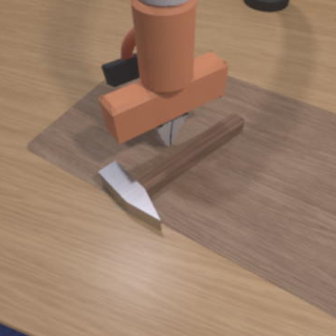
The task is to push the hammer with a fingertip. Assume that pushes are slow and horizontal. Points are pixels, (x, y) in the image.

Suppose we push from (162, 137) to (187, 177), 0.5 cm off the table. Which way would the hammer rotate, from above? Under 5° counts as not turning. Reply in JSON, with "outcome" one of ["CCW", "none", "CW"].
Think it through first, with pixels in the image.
In the image, it goes mostly down.
The center of mass is at (135, 188).
The push's line passes right of the center of mass.
Pushing down, right of the center of mass, turns it clockwise.
Answer: {"outcome": "CW"}
